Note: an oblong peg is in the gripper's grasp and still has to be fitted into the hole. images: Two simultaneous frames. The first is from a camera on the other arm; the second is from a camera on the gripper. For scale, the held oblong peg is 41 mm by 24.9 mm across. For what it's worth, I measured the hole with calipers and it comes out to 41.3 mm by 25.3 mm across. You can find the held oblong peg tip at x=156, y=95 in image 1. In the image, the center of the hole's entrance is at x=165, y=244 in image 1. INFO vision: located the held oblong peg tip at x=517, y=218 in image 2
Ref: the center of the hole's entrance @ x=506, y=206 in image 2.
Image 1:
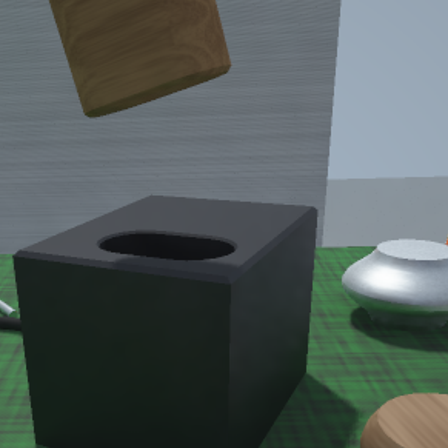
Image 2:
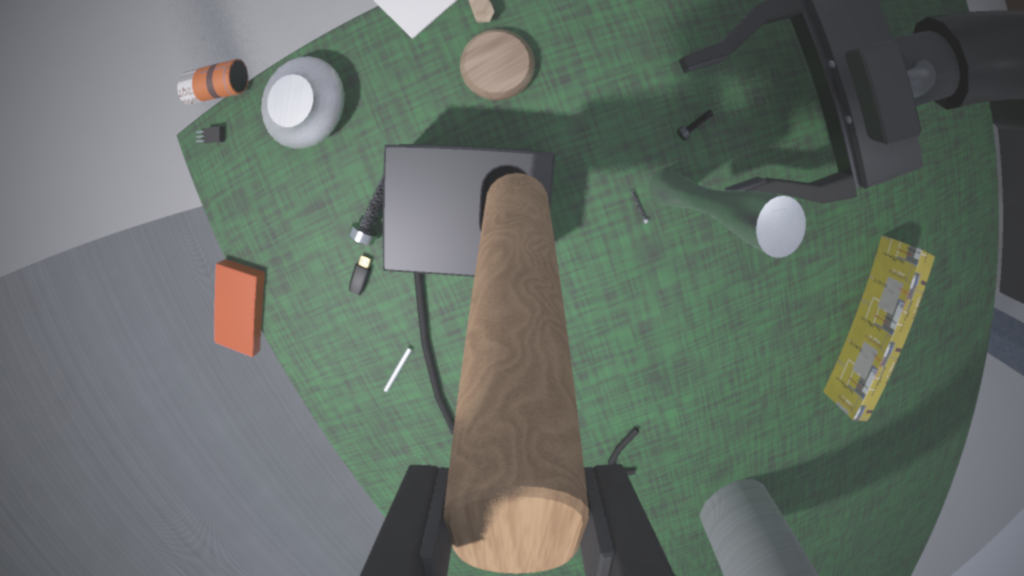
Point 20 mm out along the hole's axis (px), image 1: x=164, y=174
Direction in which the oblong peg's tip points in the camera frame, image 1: [0.29, 0.92, 0.27]
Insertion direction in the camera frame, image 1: [0.03, 0.92, 0.40]
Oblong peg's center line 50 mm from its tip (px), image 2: x=517, y=288
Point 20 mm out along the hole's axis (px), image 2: x=505, y=212
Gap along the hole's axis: 41.0 mm
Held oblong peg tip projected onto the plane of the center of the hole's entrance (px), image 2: x=516, y=205
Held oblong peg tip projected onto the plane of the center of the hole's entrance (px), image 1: x=160, y=248

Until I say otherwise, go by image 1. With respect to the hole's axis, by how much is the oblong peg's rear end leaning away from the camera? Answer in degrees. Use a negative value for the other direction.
+7

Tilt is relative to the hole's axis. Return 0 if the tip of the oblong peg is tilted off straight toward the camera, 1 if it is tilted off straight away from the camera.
0

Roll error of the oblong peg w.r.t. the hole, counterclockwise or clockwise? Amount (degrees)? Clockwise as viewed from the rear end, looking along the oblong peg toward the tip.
Counterclockwise, 4°

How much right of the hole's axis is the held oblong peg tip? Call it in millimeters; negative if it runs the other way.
-1.4

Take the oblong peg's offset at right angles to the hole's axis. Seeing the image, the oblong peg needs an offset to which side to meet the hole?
The right

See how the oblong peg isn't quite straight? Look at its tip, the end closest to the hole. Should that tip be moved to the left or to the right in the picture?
Left

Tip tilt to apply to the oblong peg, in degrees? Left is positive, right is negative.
+15°

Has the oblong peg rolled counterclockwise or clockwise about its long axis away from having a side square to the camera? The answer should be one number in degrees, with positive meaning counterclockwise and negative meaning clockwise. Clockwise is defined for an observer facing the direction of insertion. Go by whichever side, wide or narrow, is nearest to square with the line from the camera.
-23

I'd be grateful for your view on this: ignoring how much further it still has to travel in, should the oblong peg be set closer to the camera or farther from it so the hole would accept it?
farther

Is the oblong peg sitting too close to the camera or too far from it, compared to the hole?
Too close
